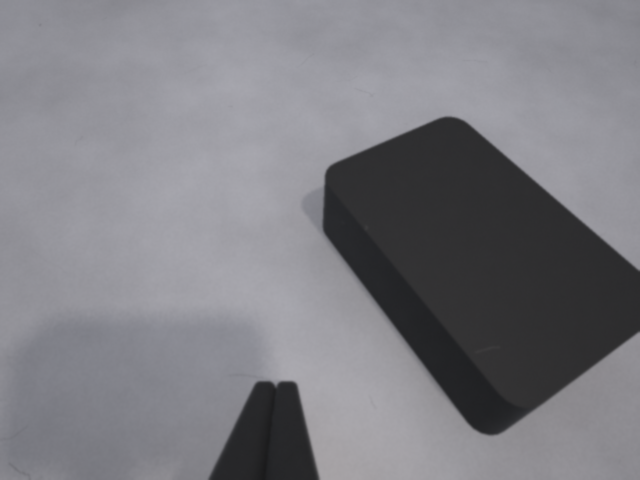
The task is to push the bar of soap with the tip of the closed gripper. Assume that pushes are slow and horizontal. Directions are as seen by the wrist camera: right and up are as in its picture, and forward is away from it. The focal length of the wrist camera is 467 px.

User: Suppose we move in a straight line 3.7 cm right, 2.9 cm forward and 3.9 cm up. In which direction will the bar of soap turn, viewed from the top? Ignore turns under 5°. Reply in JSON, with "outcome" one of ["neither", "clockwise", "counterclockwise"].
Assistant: {"outcome": "clockwise"}

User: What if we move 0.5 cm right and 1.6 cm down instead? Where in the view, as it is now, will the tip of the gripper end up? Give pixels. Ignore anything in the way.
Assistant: (297, 456)
